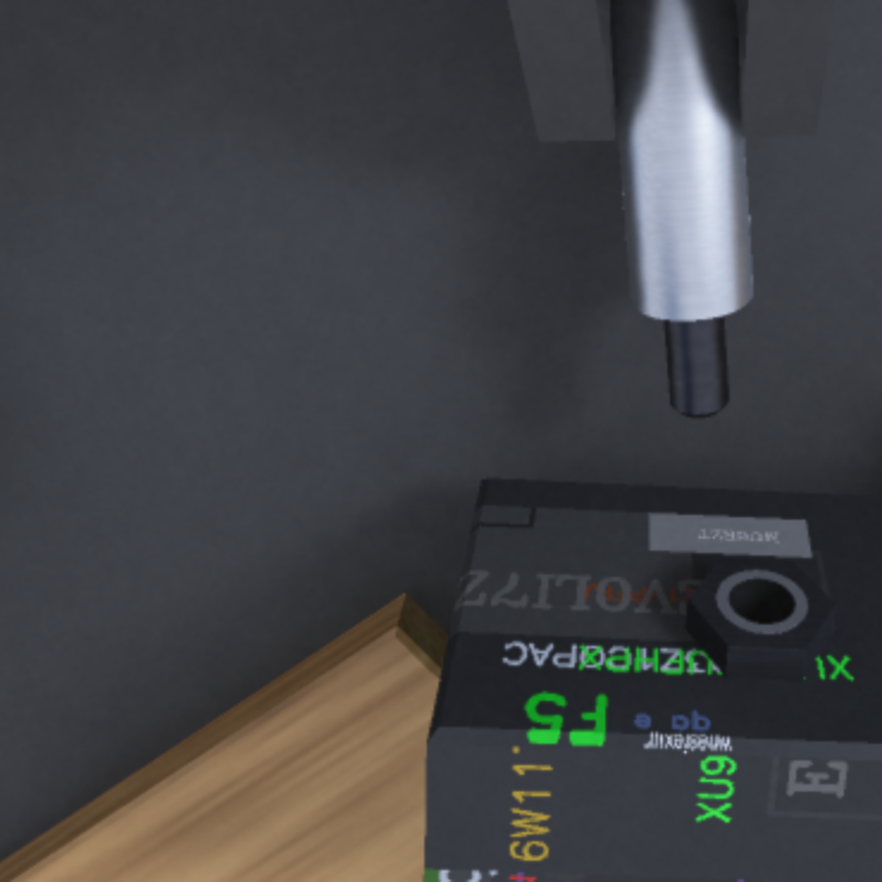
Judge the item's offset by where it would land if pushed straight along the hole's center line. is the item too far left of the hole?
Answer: yes

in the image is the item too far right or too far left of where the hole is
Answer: too far left

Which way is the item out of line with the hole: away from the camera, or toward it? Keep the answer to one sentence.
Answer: It is out of line away from the camera.

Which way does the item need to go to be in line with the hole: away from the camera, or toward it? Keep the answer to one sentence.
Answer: It needs to go toward the camera.

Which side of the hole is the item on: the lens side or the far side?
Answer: the far side

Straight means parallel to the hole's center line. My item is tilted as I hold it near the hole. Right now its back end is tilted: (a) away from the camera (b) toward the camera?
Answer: a

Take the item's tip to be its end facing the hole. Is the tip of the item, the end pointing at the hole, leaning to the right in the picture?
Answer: Yes

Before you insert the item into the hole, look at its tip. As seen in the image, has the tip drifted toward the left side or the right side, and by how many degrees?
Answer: The right side, 8.4 degrees

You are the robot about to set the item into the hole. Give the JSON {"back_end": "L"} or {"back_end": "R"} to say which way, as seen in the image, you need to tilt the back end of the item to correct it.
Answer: {"back_end": "R"}
